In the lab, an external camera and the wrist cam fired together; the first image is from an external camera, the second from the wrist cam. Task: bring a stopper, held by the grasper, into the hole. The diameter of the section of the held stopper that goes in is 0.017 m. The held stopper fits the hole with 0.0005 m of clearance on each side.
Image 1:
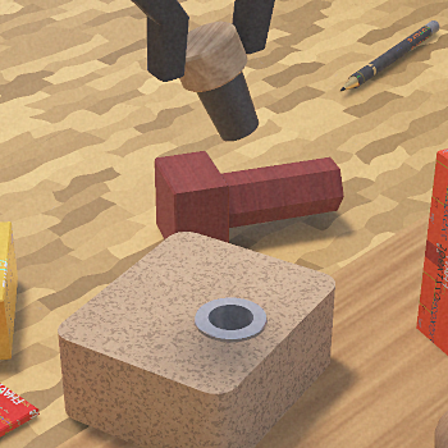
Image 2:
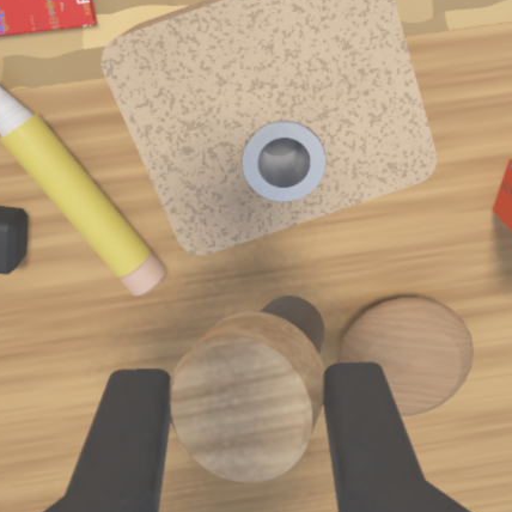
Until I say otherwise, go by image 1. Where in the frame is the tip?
[239, 129]

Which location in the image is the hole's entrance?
[230, 317]

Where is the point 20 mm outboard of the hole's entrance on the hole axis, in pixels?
[231, 274]

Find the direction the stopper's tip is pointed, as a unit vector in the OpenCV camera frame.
[0.39, 0.72, 0.58]

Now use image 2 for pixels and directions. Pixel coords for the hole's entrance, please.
[284, 163]

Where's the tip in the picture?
[291, 328]

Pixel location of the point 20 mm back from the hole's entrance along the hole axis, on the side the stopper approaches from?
[288, 184]

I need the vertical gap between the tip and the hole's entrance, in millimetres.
85

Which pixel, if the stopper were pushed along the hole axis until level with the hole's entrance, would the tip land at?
[274, 185]

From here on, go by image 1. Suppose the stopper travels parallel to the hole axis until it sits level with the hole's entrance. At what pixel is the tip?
[237, 329]

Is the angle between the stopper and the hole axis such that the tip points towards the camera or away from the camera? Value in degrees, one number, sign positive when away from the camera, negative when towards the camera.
3

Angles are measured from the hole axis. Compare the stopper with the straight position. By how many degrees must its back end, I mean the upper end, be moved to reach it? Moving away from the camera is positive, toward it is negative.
+3°

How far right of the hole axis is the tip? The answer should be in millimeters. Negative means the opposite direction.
3

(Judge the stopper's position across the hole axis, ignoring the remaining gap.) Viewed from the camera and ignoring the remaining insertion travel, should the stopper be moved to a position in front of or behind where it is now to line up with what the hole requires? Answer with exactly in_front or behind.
behind

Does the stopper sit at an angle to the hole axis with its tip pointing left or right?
right

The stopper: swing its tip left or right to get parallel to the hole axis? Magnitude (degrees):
22° left
